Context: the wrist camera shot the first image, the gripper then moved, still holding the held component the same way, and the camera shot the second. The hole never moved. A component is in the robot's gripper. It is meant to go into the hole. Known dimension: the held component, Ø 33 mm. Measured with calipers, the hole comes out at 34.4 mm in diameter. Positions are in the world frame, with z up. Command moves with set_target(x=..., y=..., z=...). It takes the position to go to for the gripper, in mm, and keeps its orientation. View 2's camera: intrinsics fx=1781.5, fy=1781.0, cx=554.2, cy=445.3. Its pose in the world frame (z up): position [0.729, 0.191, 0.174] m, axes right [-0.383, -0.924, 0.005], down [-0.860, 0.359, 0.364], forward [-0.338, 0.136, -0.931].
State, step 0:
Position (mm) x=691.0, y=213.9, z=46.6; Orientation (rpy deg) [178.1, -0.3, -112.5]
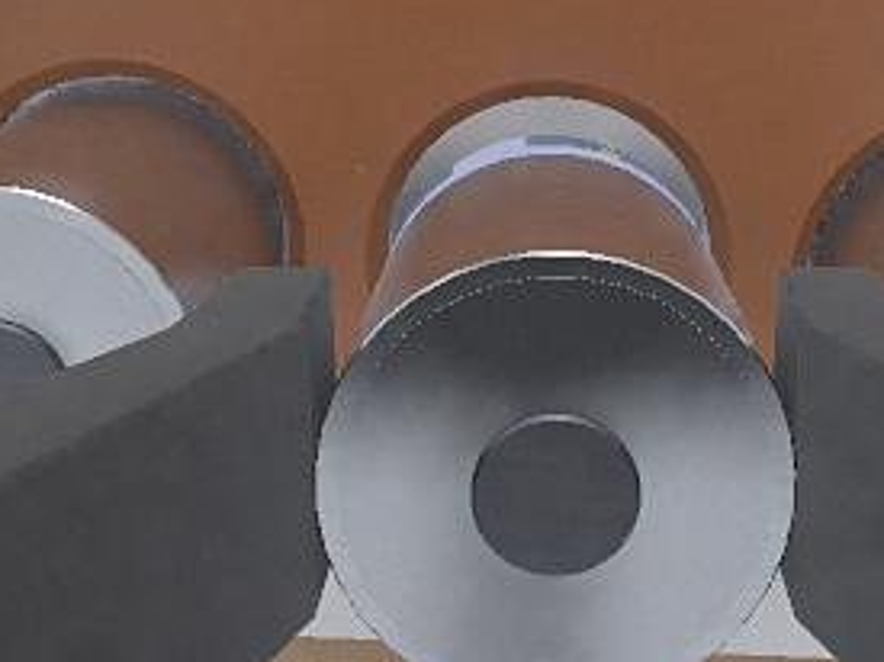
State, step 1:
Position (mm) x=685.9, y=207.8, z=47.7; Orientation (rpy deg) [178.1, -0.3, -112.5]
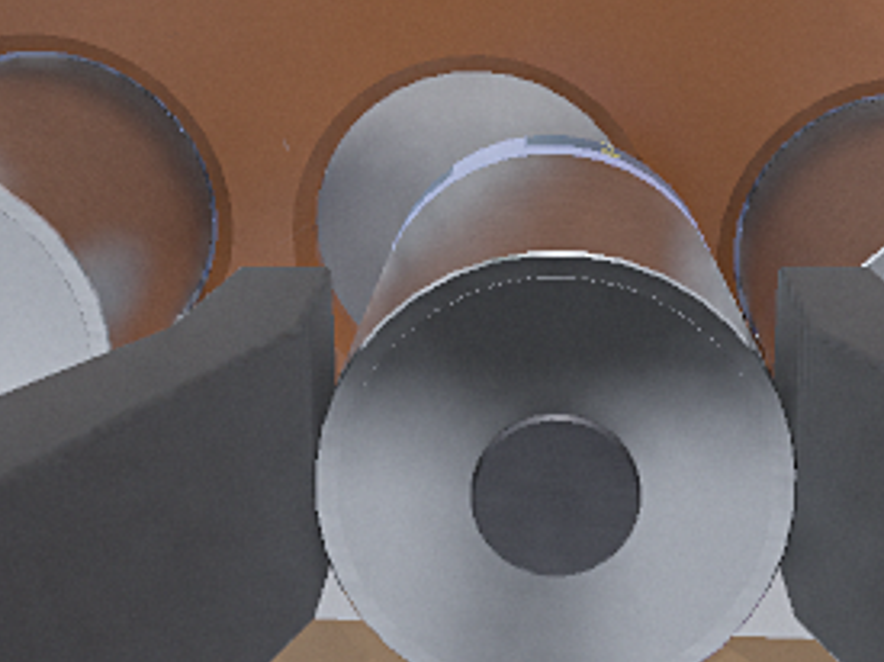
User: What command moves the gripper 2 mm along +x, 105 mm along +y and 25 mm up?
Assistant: set_target(x=687.9, y=312.8, z=72.7)

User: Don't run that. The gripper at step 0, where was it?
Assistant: x=691.0, y=213.9, z=46.6
